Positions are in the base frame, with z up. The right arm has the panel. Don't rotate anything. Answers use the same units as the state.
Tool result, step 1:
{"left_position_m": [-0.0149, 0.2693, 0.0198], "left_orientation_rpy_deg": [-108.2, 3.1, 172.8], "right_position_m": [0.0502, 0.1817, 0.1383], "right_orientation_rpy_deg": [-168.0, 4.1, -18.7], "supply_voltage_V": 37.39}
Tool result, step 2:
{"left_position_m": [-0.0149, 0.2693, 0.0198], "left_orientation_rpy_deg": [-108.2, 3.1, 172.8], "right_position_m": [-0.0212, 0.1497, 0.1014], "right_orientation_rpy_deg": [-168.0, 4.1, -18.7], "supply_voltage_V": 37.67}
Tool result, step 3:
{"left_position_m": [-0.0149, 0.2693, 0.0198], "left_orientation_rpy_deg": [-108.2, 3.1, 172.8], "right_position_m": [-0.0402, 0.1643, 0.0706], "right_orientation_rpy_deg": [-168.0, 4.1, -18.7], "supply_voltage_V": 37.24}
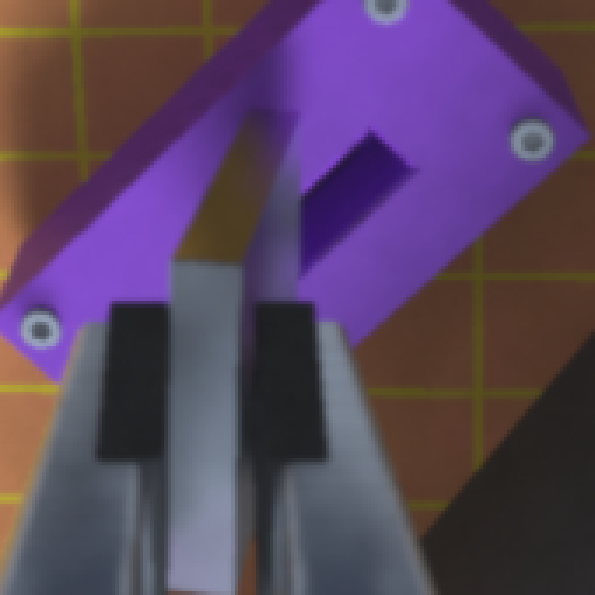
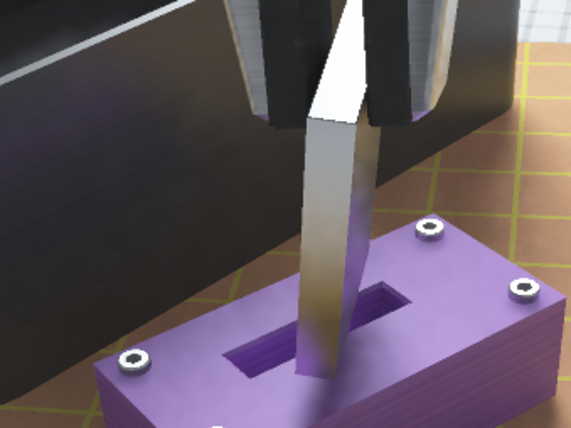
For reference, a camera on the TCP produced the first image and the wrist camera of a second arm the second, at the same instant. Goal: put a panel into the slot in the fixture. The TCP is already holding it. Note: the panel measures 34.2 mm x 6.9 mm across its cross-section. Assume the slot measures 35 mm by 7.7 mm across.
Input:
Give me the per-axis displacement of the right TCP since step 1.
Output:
[-0.0904, -0.0174, -0.0677]

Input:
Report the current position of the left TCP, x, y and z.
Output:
[-0.0149, 0.2693, 0.0198]

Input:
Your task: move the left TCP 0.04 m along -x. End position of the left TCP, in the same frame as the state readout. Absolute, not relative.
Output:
[-0.0549, 0.2693, 0.0198]

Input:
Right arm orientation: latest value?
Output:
[-168.0, 4.1, -18.7]

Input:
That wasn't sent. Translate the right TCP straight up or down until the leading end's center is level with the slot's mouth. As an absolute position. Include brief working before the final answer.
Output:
Now at [-0.0402, 0.1643, 0.0706]
Move by [0.0000, 0.0000, -0.0063]
x: -0.0402 + 0.0000 = -0.0402
y: 0.1643 + 0.0000 = 0.1643
z: 0.0706 - 0.0063 = 0.0643
So: [-0.0402, 0.1643, 0.0643]
